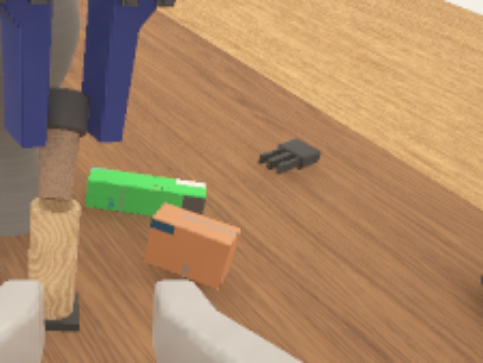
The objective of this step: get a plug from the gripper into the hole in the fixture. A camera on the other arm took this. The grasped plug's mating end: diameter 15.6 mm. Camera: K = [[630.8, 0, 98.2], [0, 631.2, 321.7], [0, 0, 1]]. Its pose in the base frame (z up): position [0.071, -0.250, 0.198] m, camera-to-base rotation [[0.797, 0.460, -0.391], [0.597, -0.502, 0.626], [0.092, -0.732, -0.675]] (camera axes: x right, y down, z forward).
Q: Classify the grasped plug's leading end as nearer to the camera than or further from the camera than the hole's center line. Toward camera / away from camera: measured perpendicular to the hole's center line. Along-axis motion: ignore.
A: Nearer
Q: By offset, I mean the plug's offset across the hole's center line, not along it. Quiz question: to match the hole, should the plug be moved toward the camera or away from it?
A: Away from it
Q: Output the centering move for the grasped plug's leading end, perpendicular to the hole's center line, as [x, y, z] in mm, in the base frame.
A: [-5.9, 8.4, -1.5]
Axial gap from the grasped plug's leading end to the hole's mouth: 6.9 mm
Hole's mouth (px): (55, 204)
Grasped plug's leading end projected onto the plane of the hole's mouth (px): (53, 214)
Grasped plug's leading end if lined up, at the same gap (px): (56, 189)
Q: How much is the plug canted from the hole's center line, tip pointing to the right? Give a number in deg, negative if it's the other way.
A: -2
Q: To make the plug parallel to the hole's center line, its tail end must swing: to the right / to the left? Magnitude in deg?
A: 2 degrees left
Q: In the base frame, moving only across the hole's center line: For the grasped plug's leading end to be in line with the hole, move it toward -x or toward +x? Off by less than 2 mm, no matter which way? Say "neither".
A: -x
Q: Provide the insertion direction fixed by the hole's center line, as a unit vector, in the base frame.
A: [0.09, -0.11, -0.99]
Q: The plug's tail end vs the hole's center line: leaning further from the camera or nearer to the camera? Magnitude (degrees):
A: 27 degrees further
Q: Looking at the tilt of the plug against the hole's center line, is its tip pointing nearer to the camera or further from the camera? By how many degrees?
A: 27 degrees nearer
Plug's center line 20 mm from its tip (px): (58, 148)
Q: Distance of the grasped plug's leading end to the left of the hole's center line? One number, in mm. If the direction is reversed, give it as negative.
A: 0.6
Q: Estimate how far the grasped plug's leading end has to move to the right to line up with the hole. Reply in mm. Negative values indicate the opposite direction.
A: 0.6
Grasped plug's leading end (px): (54, 199)
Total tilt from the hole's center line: 27 degrees
